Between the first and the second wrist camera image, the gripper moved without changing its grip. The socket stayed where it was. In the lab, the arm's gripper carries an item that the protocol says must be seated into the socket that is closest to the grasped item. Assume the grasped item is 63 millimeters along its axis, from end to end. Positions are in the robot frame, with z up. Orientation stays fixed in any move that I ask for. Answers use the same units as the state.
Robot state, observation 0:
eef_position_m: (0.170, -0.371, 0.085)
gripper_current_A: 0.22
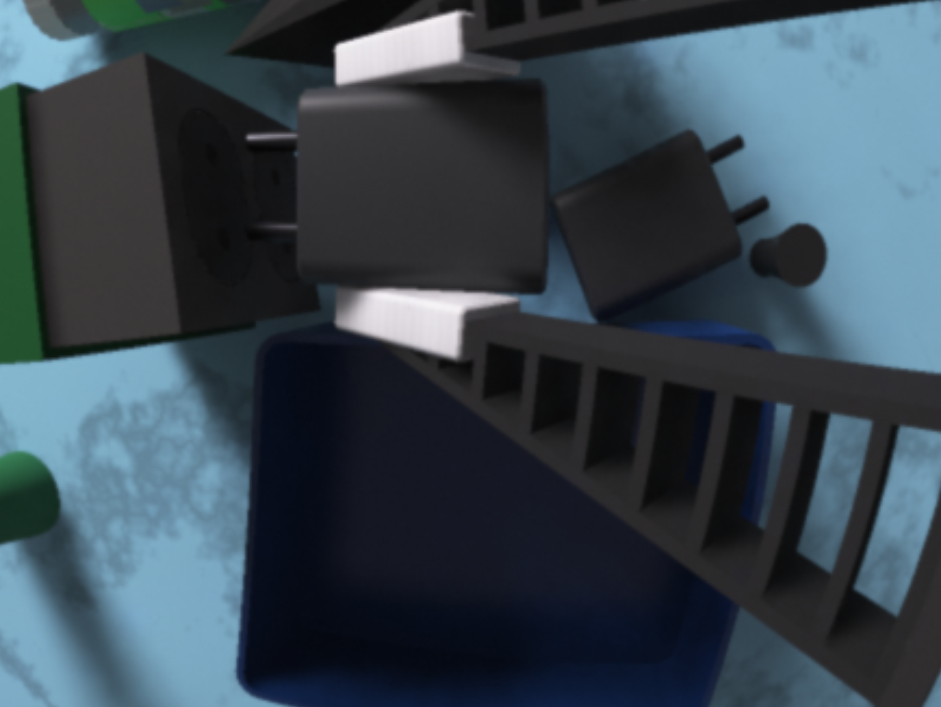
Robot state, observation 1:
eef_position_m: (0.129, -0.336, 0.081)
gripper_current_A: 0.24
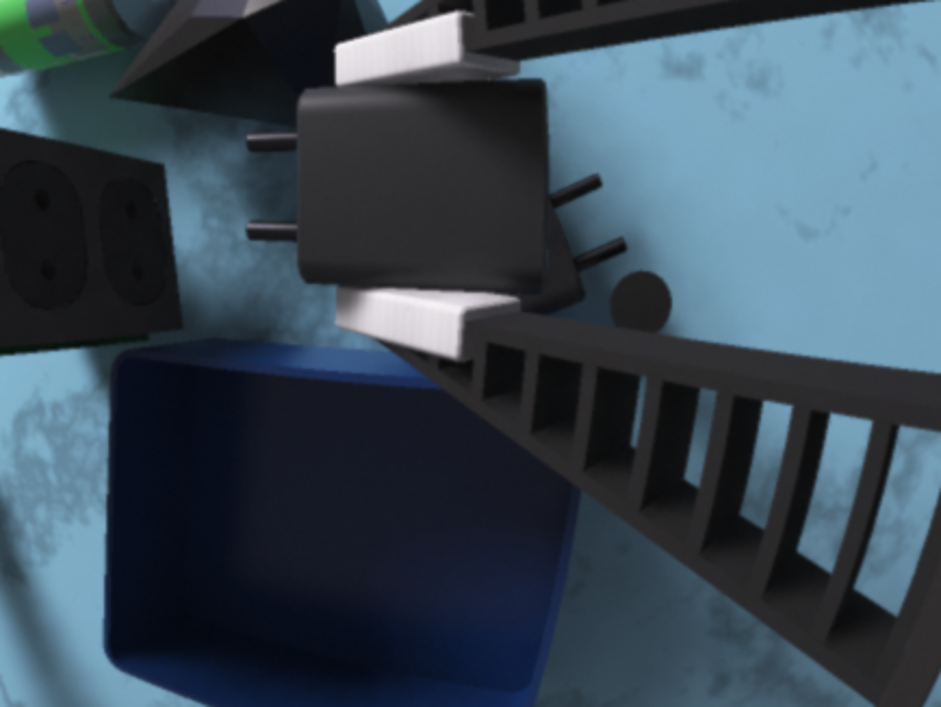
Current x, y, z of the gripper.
(0.129, -0.336, 0.081)
